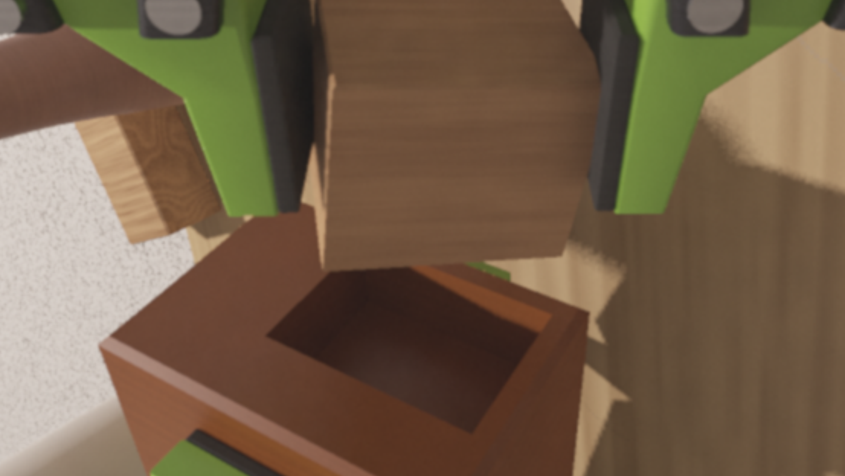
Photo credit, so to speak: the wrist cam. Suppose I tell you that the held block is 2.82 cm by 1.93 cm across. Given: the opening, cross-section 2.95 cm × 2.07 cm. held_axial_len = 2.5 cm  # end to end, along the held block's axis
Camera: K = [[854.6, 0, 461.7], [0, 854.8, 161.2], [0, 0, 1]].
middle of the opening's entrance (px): (409, 325)
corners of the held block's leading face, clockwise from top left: (309, 161), (519, 155), (561, 259), (322, 273)
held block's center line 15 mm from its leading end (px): (446, 110)
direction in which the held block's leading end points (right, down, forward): [-0.14, 0.77, 0.63]
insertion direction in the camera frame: [0.01, 0.81, 0.58]
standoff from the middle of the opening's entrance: 13.0 mm
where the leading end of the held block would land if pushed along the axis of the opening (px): (434, 285)
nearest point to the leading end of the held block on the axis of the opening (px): (404, 247)
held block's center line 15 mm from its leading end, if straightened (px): (426, 104)

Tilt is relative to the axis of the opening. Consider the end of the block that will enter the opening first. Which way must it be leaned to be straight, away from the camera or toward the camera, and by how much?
Toward the camera, 4°

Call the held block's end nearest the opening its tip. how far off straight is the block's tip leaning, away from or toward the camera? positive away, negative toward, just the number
+4°

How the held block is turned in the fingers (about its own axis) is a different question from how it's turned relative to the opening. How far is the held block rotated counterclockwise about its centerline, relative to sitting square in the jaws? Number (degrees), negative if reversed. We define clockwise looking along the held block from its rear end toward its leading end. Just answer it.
11

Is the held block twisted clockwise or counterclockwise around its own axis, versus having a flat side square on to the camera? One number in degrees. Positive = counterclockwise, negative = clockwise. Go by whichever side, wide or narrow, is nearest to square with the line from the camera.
16

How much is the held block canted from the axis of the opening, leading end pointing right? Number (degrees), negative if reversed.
-8

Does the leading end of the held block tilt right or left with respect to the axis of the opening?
left

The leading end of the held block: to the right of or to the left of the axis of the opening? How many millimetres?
3.4 mm right

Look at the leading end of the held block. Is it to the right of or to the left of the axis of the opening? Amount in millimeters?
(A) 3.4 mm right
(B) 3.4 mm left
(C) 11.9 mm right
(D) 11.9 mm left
A

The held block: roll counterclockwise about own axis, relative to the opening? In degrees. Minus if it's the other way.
42

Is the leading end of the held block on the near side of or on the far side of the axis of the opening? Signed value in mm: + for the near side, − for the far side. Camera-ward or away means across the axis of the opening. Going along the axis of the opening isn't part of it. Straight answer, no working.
-6.8
